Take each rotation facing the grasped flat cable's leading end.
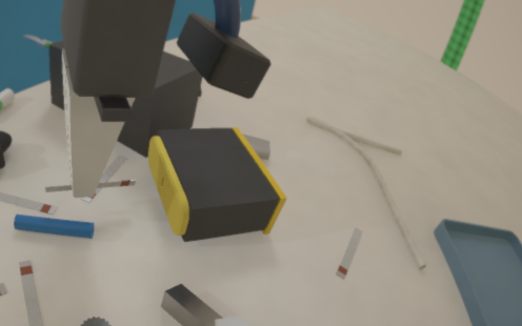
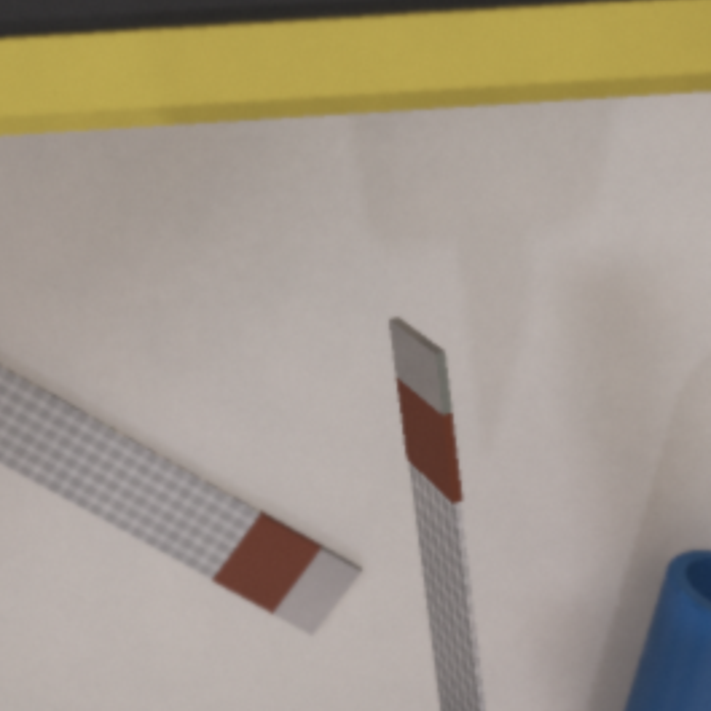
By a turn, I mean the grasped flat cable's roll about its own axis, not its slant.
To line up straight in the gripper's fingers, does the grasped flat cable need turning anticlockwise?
no
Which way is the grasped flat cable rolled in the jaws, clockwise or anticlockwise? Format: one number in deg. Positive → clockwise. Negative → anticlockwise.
-21
